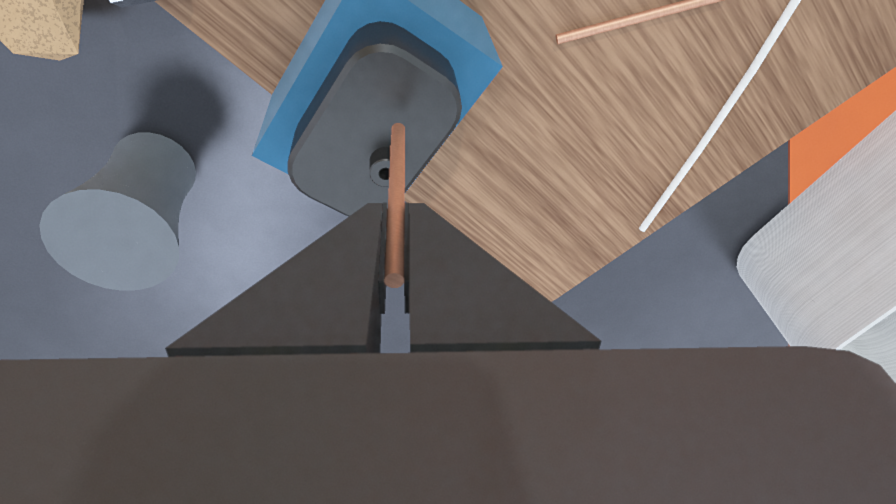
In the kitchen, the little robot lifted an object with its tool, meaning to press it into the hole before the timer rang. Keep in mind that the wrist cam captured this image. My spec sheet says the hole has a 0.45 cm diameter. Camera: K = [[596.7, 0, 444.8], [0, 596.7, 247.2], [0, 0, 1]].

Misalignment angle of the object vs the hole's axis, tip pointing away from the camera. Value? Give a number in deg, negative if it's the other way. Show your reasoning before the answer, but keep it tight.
If it were straight, the object would be seen about 27° from end-on
It's seen about 26° from end-on
Its tail end leans 27 - 26 = 1° toward the camera, so its tip points away from the camera
Answer: 1
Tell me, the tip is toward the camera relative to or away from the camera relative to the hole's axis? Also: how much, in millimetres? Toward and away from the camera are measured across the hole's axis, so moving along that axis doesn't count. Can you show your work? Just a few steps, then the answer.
Tip at [398, 129], hole at [385, 173]
Gap along the axis ≈ 0.5 mm
Pushed straight in, it lands at [398, 128]
Its miss has a component of 45.3 px toward the camera
Scale that way ≈ 2.9 px/mm
Offset = 45.3 / 2.9 = 15.6 mm
Answer: toward, 15.6 mm
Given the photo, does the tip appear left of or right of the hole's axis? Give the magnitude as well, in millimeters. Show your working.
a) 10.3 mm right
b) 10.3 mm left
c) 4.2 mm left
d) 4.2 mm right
Tip at [398, 129], hole at [385, 173]
Gap along the axis ≈ 0.5 mm
Pushed straight in, it lands at [398, 128]
Its miss has a component of 14.0 px right
Scale that way ≈ 3.3 px/mm
Offset = 14.0 / 3.3 = 4.2 mm
Answer: d
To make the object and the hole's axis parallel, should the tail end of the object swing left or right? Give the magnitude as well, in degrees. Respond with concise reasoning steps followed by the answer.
Tip at [398, 129]
50 mm back along its center line: [395, 225]
If it were straight, that would be at [403, 229]
The difference has a component of 7.6 px left
At about 4.36 px/mm, that's 7.6 / 4.36 = 1.7 mm
Its tail end leans asin(1.7 / 50) = 2° that way, so its tip points right
Answer: right, 2°
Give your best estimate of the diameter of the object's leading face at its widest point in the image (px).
14 px
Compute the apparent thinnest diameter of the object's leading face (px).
12 px
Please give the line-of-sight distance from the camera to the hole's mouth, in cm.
18.9 cm
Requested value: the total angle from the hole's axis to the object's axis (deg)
2°
